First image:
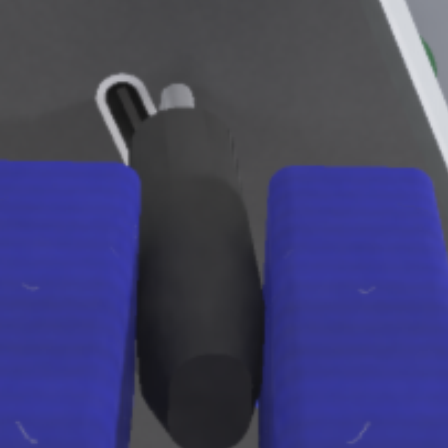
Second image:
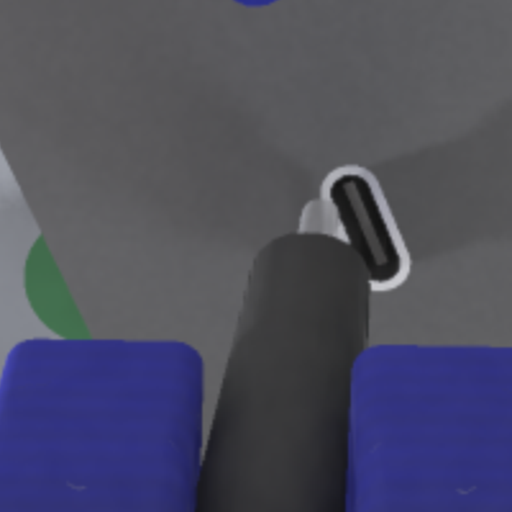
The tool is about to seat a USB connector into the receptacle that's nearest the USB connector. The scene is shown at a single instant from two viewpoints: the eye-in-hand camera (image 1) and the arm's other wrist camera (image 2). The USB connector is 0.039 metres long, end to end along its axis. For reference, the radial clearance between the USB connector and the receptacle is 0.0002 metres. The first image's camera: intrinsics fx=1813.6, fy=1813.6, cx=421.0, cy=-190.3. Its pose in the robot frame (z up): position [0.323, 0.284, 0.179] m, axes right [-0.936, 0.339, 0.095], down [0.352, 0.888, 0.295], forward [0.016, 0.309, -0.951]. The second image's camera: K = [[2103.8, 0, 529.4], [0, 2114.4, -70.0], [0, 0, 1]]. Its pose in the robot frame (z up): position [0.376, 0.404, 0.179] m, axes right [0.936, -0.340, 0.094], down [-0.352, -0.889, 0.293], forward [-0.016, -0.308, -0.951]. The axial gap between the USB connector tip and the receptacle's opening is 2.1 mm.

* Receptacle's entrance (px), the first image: (136, 127)
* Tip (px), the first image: (175, 130)
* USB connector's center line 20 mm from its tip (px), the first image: (190, 252)
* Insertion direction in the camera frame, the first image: [-0.09, -0.29, 0.95]
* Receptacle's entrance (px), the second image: (365, 228)
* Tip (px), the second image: (319, 251)
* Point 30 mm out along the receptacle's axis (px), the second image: (376, 458)
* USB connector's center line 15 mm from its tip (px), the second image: (297, 367)
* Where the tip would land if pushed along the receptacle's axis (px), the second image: (319, 238)
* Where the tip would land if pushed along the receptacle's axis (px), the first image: (176, 118)
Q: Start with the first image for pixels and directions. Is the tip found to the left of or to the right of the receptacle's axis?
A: Right
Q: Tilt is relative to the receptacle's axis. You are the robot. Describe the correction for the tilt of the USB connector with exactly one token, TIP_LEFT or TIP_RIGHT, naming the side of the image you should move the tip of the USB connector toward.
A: TIP_RIGHT
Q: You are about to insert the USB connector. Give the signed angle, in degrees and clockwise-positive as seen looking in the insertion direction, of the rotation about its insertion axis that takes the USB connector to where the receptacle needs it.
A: -24°
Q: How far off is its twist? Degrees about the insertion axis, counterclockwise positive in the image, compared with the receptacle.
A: -24
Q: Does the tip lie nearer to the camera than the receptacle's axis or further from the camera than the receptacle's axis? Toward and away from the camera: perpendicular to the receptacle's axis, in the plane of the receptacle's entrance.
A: Nearer
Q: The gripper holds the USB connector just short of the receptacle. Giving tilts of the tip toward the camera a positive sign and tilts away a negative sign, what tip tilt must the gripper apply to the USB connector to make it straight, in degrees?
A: +3°
